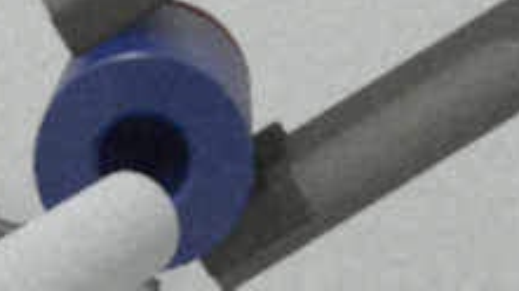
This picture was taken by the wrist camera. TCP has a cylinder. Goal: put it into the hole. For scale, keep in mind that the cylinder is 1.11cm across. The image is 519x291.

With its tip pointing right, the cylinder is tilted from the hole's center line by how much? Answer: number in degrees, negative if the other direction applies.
+23

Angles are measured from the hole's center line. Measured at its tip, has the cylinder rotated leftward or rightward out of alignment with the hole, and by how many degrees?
Rightward, 23°

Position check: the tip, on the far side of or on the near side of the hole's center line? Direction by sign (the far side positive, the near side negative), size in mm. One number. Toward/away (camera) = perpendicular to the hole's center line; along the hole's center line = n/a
0.0

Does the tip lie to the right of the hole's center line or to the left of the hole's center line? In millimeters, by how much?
Right, 0.1 mm

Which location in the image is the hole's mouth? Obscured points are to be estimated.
(142, 164)

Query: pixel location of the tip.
(131, 224)

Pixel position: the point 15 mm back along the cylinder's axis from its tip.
(62, 271)

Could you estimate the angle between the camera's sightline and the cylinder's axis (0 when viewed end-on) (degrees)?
32°

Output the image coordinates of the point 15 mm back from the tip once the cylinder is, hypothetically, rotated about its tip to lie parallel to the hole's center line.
(120, 280)

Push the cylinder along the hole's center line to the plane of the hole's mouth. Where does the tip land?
(143, 164)
